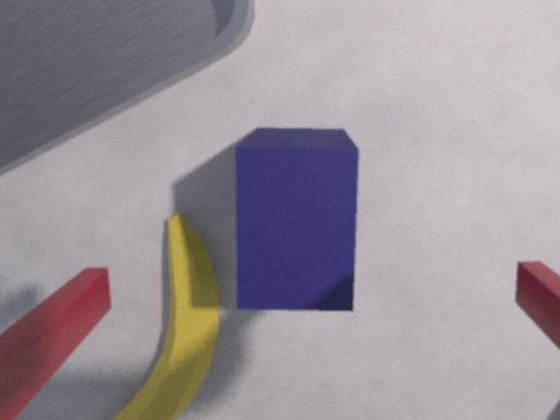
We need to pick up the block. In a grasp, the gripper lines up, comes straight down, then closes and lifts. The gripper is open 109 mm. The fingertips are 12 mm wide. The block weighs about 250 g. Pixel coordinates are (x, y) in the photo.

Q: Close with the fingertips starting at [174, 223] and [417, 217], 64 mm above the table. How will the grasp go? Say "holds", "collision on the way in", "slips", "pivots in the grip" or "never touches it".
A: holds
